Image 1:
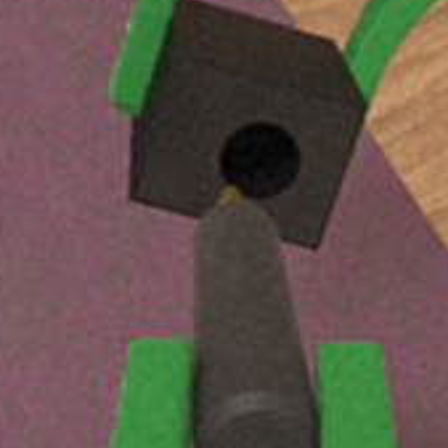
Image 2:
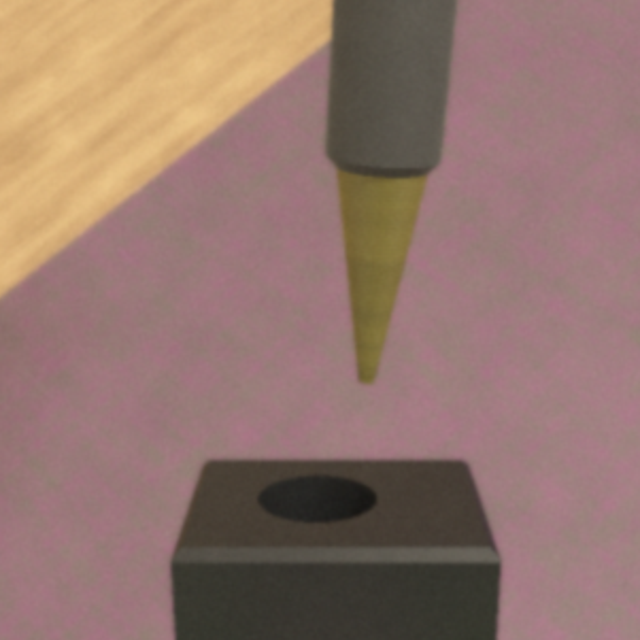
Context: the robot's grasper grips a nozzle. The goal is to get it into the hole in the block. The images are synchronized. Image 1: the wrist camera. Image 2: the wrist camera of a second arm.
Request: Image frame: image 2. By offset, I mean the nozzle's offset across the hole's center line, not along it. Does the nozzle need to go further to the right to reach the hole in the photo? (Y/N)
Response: N
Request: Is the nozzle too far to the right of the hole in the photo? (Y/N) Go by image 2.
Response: Y
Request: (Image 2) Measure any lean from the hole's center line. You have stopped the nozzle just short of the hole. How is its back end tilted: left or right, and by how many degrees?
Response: Right, 3°
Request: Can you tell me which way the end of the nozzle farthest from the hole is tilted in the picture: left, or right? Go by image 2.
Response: Right
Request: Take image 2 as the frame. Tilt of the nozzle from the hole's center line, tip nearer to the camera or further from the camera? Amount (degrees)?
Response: further, 5°
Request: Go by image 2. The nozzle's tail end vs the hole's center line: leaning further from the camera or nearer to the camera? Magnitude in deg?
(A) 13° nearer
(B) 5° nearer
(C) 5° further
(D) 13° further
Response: B
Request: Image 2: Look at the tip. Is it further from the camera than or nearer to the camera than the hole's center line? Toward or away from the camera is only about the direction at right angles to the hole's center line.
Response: further
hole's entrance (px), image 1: (260, 161)
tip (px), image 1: (230, 192)
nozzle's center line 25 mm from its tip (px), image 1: (237, 257)
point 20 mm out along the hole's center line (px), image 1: (273, 218)
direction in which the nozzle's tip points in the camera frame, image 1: [-0.05, -0.17, 0.98]
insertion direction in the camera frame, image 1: [-0.08, -0.26, 0.96]
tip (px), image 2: (366, 381)
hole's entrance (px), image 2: (317, 497)
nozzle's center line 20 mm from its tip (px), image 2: (382, 163)
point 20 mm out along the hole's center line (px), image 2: (316, 290)
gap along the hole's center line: 11.1 mm
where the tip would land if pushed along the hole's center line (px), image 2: (365, 491)
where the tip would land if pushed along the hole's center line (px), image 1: (225, 161)
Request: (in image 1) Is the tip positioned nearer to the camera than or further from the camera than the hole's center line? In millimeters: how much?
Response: nearer, 0.9 mm
